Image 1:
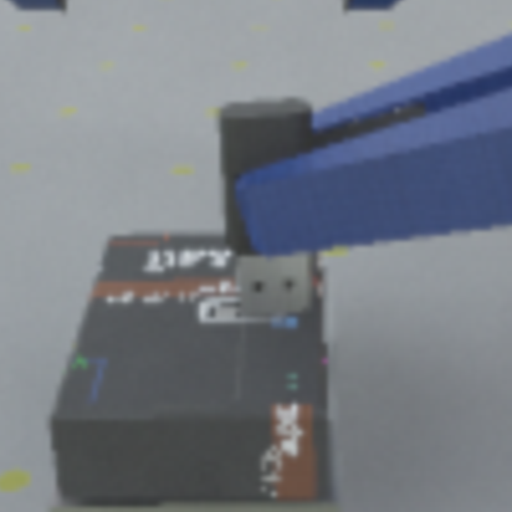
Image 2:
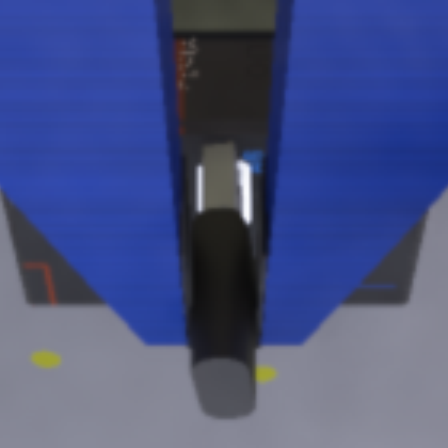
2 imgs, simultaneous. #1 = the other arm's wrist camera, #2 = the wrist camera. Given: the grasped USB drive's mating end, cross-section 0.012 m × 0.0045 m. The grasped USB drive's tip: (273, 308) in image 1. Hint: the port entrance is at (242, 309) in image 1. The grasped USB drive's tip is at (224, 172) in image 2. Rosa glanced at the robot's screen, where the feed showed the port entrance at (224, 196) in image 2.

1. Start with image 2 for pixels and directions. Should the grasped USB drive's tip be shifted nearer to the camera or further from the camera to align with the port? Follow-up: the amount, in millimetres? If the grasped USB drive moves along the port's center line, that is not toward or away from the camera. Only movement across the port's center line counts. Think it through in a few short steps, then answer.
Image 2: leading end at (224, 172), port at (224, 196)
Image 1: leading end at (273, 308), port at (242, 309)
Let g be the gap along the axis, d the offset away from image 2's camera, and s the offset to the right in image 2
s ≈ -0.1 mm
In image 2 it looks -3.3 mm out along the axis: 0.76 g + 0.65 d = -3.3
In image 1 it looks 5.3 mm across the axis (right is positive): -1.0 d - 0.07 s = 5.3
Solving: g = 0.2 mm, d = -5.3 mm
Answer: 5.3 mm further
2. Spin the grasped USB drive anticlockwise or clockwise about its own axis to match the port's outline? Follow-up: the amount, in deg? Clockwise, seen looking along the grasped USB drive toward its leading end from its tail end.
8° clockwise
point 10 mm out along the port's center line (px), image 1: (239, 257)
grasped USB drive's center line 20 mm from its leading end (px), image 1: (268, 201)
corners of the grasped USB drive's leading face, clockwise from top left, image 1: (237, 305), (306, 299), (310, 311), (240, 317)
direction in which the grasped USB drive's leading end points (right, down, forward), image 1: [0.06, 0.91, 0.40]
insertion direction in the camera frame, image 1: [0.06, 0.91, 0.40]
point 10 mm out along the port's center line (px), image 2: (224, 252)
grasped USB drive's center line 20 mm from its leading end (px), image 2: (224, 288)
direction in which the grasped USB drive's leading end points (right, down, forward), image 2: [0.00, -0.91, 0.42]
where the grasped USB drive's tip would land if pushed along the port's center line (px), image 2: (224, 171)
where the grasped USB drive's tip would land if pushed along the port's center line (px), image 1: (273, 309)
